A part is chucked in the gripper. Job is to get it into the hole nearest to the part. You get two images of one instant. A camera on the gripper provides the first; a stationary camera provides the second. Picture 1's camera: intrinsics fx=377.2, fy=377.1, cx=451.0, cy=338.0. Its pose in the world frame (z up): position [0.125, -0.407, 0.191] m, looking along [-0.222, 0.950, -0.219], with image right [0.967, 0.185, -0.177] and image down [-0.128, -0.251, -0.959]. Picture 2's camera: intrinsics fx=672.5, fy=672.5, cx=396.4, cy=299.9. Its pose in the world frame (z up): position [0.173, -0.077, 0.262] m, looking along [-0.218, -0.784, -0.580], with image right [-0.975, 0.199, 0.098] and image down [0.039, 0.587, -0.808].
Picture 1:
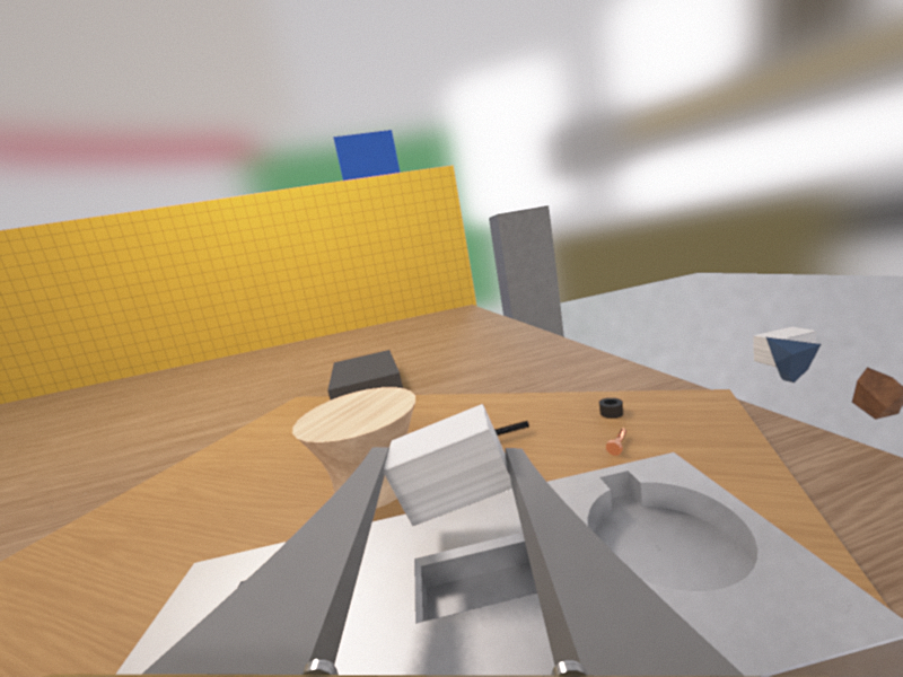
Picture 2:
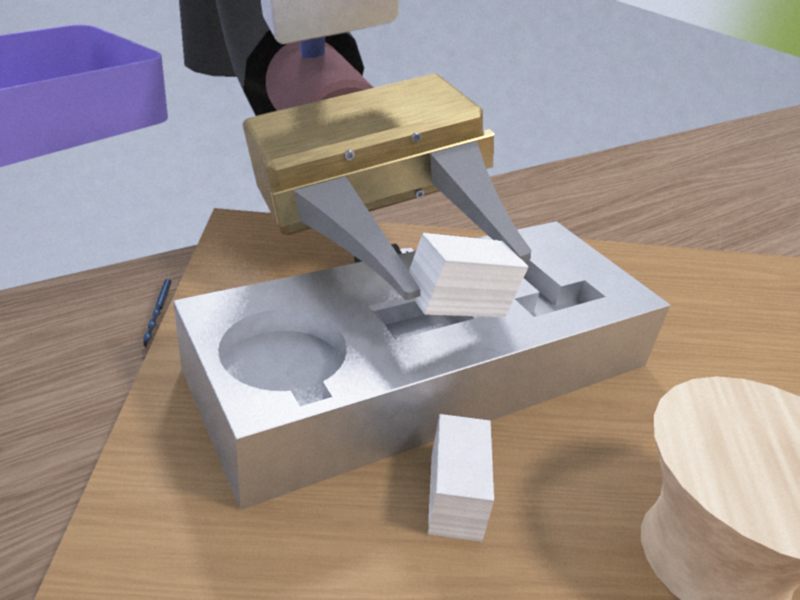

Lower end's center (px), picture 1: [462, 489]
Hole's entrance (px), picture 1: [479, 572]
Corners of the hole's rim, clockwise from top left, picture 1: [419, 561], [526, 535], [547, 584], [421, 616]
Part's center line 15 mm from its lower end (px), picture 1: [446, 456]
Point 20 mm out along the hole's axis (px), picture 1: [469, 521]
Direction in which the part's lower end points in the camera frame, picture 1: [0.40, 0.89, 0.22]
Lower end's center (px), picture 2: [454, 302]
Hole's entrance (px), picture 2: [425, 311]
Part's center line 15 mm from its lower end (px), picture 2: [467, 270]
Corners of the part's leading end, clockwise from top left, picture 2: [403, 286], [481, 290], [505, 317], [424, 315]
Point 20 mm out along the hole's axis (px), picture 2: [430, 273]
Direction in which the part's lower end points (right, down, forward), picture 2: [-0.30, 0.83, 0.47]
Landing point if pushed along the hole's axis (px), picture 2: [448, 337]
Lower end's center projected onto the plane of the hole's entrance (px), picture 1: [470, 531]
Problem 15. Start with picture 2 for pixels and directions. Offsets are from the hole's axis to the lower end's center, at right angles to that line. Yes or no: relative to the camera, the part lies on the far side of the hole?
No
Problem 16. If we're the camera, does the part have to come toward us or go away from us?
away from us
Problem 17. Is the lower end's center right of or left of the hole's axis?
Right
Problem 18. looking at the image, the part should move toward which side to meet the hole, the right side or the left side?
the left side
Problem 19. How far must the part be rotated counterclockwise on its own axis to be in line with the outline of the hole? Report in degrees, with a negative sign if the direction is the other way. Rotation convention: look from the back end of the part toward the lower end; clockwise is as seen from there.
+6.0
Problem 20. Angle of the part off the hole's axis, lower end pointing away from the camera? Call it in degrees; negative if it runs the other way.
-7.7
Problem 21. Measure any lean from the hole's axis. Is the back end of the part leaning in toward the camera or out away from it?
away
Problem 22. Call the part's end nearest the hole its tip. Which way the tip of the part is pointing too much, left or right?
It points too much to the left.
